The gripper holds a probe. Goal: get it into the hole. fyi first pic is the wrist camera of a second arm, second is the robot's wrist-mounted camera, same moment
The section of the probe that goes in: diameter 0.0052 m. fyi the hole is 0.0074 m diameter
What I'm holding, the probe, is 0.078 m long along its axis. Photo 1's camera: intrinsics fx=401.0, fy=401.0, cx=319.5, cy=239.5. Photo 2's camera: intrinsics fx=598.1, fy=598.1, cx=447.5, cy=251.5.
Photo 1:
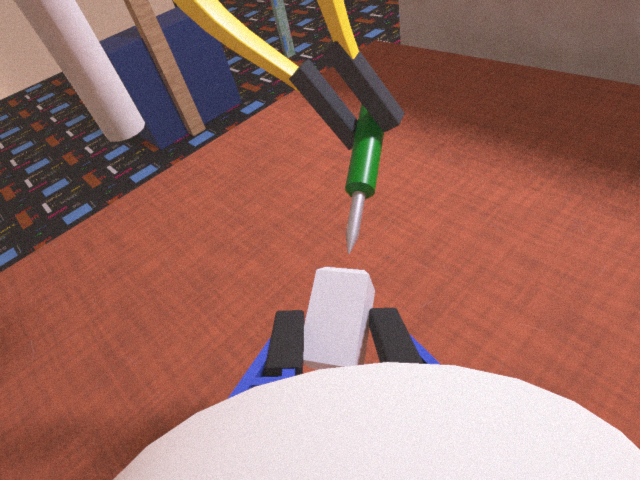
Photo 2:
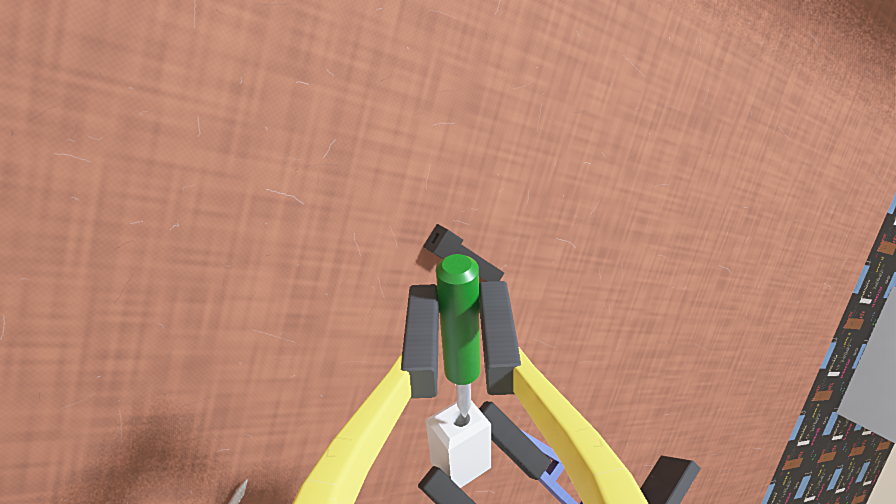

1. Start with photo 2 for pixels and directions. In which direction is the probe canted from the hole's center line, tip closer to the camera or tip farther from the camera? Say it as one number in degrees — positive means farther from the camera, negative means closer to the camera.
1

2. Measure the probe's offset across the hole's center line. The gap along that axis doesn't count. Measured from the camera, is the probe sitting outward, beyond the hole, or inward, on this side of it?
Inward

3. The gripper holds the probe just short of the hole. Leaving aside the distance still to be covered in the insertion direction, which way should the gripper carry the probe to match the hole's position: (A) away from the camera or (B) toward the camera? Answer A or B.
A

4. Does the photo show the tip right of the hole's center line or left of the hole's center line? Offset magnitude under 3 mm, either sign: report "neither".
neither

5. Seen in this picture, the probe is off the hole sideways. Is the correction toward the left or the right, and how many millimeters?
Toward the left, 1.6 mm
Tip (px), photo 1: (348, 253)
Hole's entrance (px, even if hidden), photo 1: (349, 273)
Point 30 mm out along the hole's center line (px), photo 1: (361, 206)
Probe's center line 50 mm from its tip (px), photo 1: (367, 148)
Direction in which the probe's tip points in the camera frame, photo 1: [-0.19, 0.89, -0.42]
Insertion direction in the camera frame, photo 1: [-0.20, 0.88, -0.43]
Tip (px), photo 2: (464, 416)
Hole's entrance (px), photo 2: (460, 418)
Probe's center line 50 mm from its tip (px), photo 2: (460, 328)
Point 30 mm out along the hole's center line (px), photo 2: (457, 370)
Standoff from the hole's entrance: 6.6 mm
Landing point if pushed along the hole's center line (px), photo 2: (465, 426)
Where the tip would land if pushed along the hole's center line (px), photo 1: (345, 269)

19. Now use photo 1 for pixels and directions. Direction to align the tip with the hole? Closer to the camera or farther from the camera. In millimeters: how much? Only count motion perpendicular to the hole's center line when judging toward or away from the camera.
Farther, 3.7 mm

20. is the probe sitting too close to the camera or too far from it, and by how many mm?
too close to the camera, 3.7 mm
